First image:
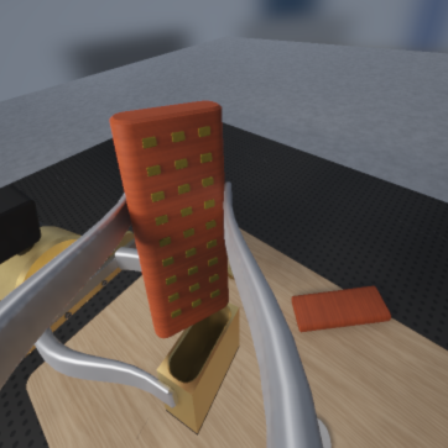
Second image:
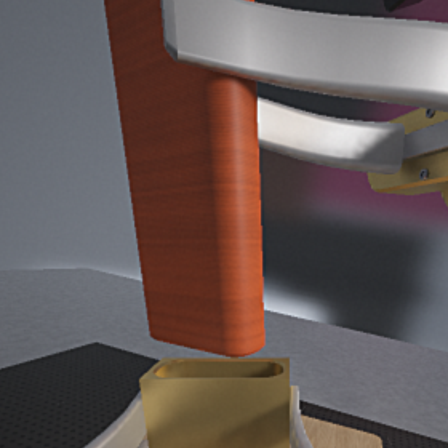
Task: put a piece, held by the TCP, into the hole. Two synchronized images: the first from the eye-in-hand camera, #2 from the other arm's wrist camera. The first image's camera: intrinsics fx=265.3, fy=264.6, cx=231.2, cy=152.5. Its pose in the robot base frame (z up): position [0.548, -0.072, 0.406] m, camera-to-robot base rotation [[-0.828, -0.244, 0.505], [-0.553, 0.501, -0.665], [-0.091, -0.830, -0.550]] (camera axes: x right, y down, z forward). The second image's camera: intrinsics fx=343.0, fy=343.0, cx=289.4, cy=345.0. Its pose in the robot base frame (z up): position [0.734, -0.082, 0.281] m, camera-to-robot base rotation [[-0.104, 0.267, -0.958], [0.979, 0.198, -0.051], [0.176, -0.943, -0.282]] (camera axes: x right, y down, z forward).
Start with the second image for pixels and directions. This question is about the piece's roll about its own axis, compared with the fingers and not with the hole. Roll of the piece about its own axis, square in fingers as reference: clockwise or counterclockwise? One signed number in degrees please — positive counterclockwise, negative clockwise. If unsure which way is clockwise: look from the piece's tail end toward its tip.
+30
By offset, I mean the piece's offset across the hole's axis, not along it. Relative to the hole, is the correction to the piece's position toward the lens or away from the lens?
Away from the lens
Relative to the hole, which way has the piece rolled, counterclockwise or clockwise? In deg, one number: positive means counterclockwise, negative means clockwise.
-32
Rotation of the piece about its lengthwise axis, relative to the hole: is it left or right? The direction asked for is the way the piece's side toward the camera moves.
left
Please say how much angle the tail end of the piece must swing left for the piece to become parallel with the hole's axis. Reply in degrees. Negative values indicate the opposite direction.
-1
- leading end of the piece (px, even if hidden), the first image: [193, 311]
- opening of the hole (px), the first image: [202, 335]
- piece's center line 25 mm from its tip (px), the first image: [189, 281]
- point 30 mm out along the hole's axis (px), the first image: [198, 301]
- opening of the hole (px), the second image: [220, 367]
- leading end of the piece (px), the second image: [204, 342]
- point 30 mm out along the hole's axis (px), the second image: [215, 287]
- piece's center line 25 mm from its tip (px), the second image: [198, 268]
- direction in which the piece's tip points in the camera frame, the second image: [0.01, 0.95, 0.31]
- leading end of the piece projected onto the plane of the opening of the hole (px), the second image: [207, 375]
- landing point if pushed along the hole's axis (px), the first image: [194, 324]
